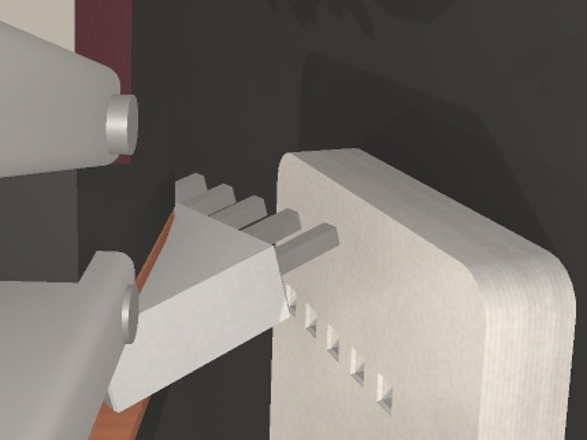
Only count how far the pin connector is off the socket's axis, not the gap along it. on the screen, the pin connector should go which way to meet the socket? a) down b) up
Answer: a

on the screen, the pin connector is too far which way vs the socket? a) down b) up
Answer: b

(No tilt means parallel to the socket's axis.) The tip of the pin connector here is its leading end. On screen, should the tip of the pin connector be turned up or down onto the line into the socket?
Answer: down

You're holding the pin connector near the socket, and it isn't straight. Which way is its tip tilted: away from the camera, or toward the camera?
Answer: away

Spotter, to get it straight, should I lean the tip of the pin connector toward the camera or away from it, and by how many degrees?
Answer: Toward the camera, 6°

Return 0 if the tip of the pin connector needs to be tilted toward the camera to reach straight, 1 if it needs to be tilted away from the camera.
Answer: 0

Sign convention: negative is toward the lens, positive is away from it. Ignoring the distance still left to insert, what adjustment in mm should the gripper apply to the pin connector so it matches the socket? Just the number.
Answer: 6.7

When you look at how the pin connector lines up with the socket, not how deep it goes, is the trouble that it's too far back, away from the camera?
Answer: No
